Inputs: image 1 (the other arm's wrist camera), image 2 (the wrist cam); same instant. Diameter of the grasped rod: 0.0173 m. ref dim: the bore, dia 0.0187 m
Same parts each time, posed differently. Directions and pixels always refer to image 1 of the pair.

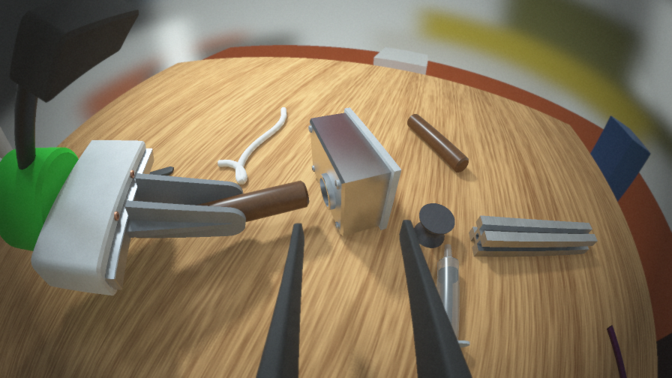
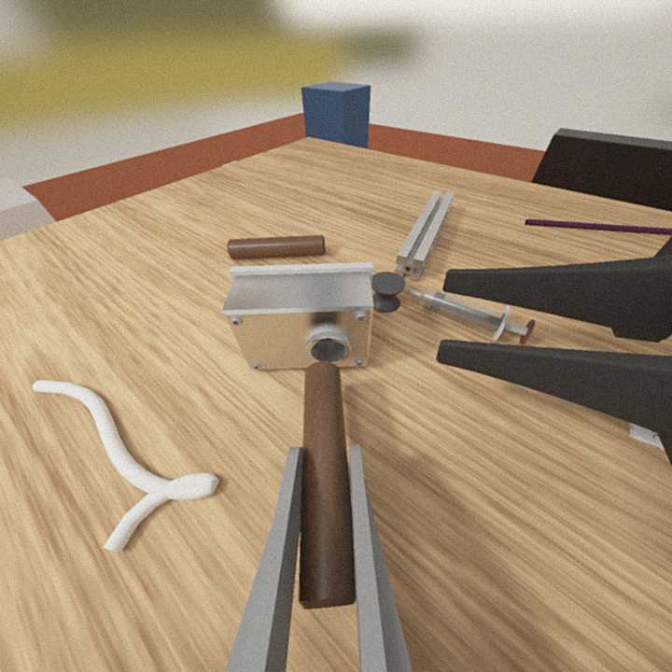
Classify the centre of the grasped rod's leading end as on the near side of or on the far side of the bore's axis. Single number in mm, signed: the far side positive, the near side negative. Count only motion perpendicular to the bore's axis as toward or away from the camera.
2.1

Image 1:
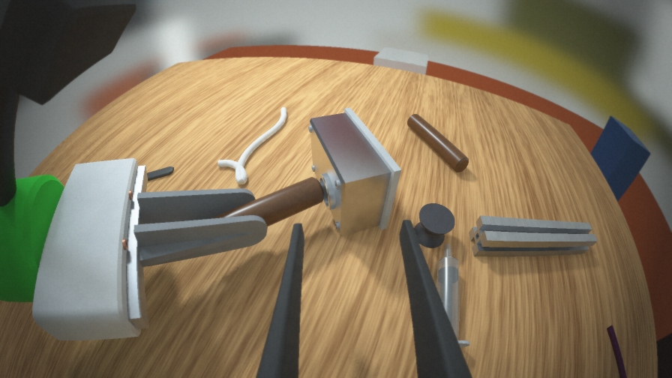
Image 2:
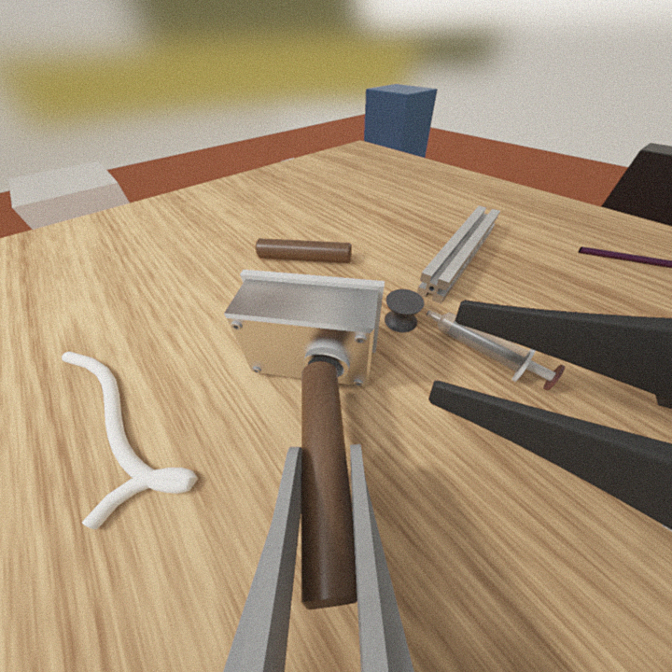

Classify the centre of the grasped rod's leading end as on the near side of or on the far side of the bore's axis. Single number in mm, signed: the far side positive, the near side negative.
0.5
